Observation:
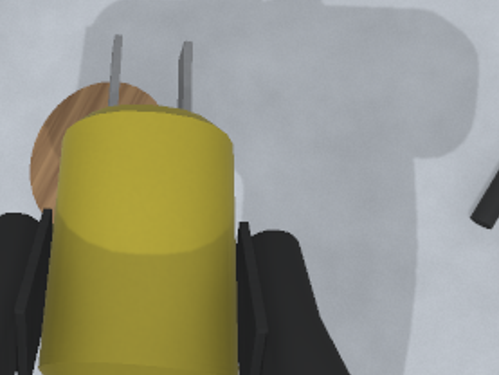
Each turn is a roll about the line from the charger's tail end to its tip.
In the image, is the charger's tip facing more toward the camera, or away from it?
away

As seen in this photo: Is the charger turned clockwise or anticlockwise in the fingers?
clockwise

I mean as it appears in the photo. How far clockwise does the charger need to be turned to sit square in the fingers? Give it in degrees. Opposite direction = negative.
-6
